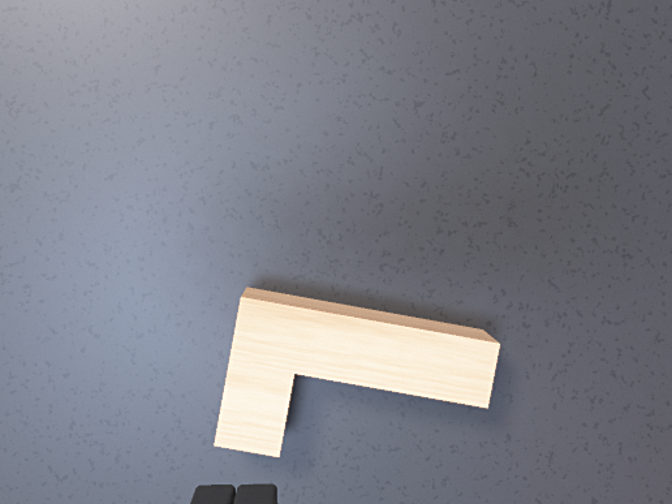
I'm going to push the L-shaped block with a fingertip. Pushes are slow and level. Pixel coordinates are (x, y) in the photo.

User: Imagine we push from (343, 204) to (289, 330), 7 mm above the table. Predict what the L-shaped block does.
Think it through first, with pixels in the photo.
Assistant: In the photo, it goes mostly down.
The center of mass is at (336, 358). Projected to the push's height, it's at (335, 354).
The push's line passes left of the center of mass.
Pushing down, left of the center of mass, turns it counterclockwise.
Answer: It slides, and turns counterclockwise by about 20° (seen from above).
